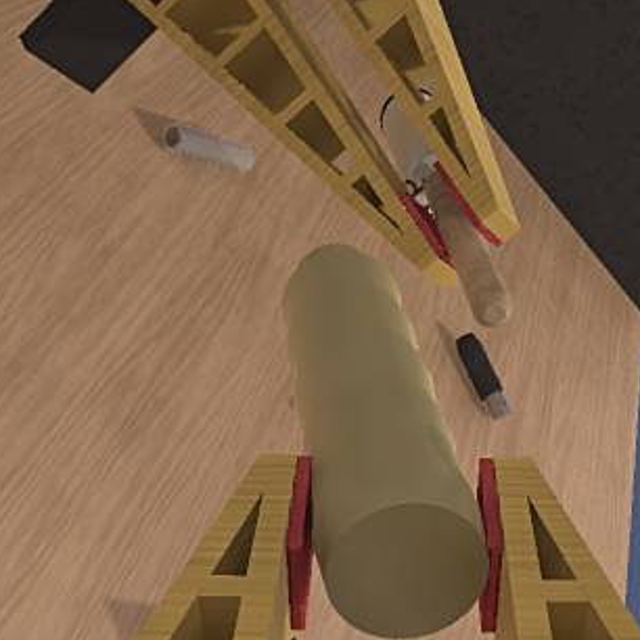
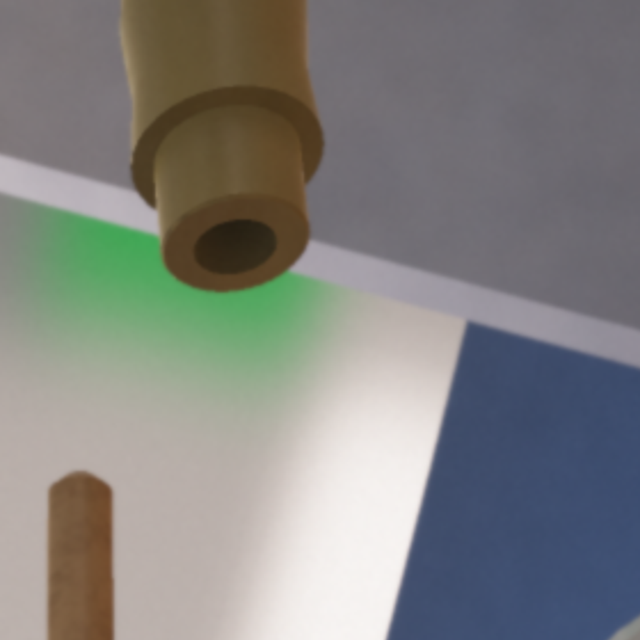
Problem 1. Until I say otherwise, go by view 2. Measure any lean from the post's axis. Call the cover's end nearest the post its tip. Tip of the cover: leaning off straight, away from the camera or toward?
Away

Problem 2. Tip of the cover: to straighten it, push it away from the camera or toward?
Toward

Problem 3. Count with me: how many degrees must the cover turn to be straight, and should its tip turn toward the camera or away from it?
4 degrees, toward the camera.

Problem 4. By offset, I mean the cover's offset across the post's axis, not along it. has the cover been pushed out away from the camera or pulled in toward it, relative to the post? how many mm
pulled in toward the camera, 26.0 mm

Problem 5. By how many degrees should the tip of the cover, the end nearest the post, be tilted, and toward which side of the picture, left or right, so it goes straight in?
3° to the left

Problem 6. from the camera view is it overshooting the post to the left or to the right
to the right
